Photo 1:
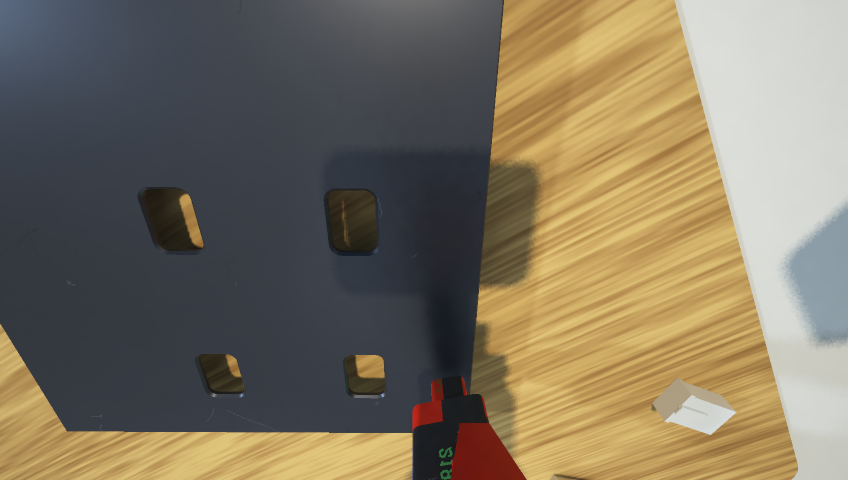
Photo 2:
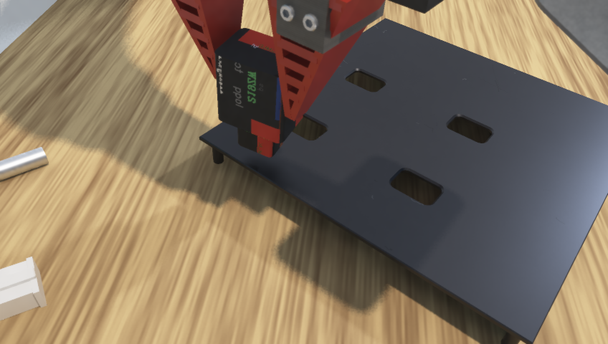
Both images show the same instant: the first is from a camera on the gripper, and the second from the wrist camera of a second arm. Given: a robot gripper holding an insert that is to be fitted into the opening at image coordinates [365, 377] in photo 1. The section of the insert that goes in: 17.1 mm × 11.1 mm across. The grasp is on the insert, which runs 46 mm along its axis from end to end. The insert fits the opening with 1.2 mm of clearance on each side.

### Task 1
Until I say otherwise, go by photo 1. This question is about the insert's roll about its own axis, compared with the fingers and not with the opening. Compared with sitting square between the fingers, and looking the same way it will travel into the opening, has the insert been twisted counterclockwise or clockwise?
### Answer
counterclockwise

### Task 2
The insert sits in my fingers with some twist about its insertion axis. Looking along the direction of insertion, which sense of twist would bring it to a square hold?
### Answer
Clockwise

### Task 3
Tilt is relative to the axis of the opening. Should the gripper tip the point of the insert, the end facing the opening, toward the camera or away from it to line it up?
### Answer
Toward the camera

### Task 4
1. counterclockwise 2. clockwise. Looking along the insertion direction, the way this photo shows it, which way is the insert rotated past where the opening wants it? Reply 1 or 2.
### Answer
1

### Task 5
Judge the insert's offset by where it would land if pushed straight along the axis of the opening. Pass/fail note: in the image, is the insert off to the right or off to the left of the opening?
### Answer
Off to the right
